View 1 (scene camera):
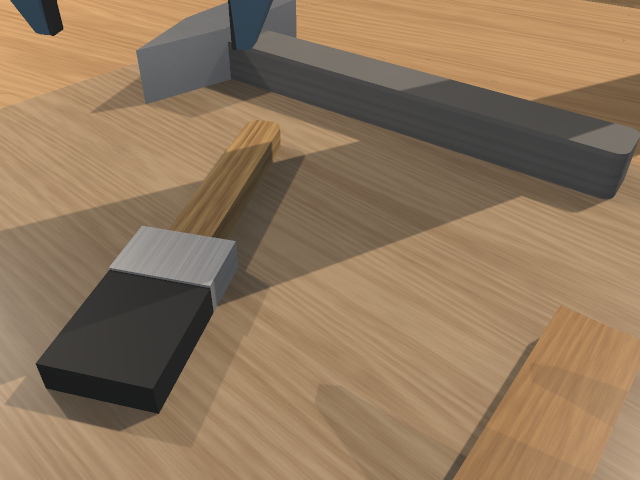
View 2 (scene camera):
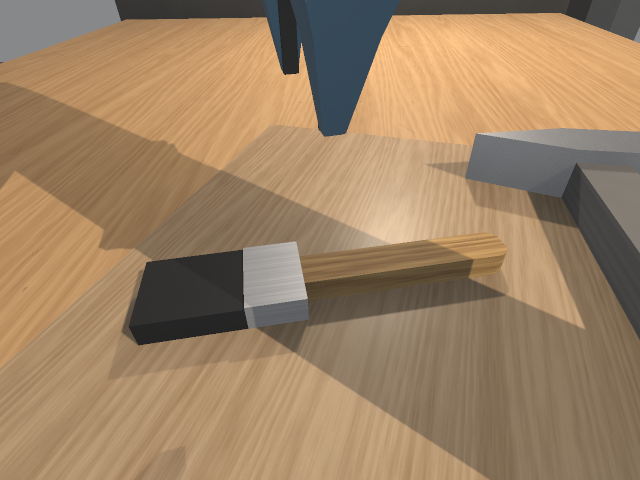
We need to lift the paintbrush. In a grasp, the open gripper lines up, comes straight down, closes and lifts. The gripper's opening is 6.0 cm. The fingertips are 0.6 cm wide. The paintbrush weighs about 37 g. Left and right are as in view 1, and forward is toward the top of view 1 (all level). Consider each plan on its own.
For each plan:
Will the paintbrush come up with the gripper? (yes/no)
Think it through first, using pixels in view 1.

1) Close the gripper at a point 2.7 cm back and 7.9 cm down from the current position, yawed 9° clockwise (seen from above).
Open fingertips: (96, 259) and (240, 294)
Their height above the table: 0.6 cm
Way in: clear.
The fingers overlap it by 0.7 cm from their tips.
Width at the pads: 3.8 cm
Once gripped, the pads press on it head-on.
Weight: about 37 g
Center of mass: (190, 247), 1.9 cm horizontally from the middle of where it's gripped
The pads can hold that.
Answer: yes

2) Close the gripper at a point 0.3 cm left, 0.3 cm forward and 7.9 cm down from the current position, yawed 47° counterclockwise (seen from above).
Open fingertips: (101, 257) and (235, 203)
Their height above the table: 0.6 cm
Way in: a finger hits the paintbrush at (233, 189).
Answer: no

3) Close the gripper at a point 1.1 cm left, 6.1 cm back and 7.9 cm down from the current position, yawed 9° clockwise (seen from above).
Open fingertips: (34, 323) and (193, 369)
Their height above the table: 0.6 cm
Way in: clear.
The fingers overlap it by 0.6 cm from their tips.
Width at the pads: 3.8 cm
Once gripped, the pads press on it head-on.
Weight: about 37 g
Center of mass: (190, 247), 5.5 cm horizontally from the middle of where it's gripped
The pads can hold that.
Answer: yes
